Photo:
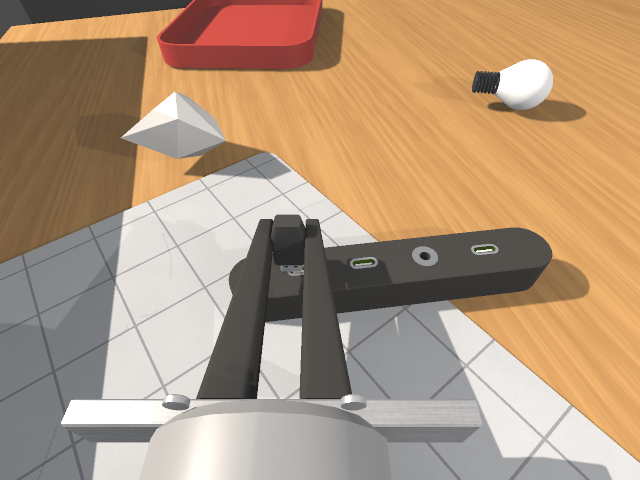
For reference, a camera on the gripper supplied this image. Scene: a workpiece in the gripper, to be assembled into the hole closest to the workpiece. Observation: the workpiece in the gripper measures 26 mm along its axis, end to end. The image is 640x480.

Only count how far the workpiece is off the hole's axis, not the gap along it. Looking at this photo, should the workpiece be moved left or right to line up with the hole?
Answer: It should be moved right.
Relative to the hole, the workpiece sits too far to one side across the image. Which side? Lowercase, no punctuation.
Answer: left
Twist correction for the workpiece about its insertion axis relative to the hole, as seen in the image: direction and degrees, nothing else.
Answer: counterclockwise 7°
